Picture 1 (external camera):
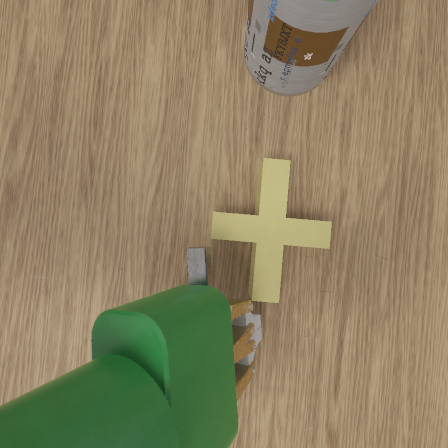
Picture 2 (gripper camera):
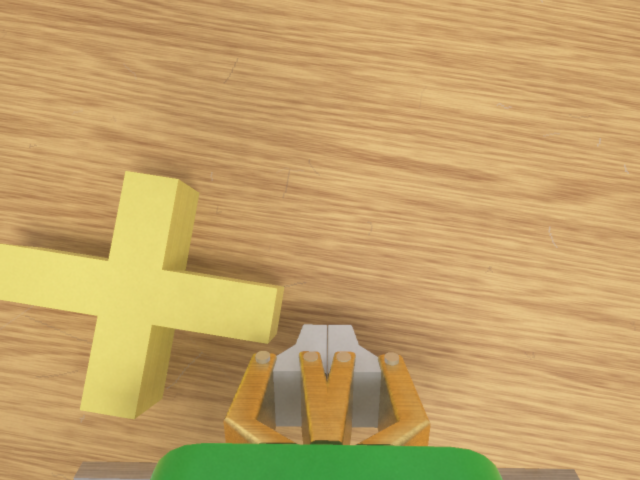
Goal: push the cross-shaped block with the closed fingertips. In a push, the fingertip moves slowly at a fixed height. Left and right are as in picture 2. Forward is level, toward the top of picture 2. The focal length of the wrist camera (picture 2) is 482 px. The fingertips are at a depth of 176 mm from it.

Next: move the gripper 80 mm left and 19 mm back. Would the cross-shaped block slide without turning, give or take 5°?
No.

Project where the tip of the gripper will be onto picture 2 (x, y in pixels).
(109, 402)

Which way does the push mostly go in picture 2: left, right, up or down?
left

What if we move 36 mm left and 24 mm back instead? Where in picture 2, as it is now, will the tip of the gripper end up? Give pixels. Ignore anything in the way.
(227, 416)
